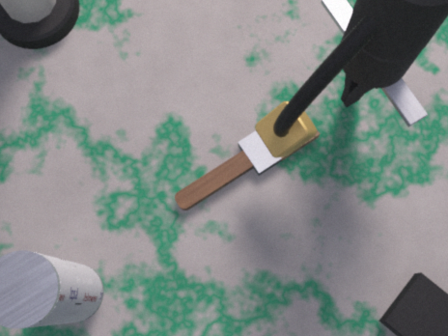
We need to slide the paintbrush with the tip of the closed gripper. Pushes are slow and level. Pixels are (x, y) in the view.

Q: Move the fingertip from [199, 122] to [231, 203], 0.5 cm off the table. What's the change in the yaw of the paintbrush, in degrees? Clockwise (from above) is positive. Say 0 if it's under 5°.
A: -30
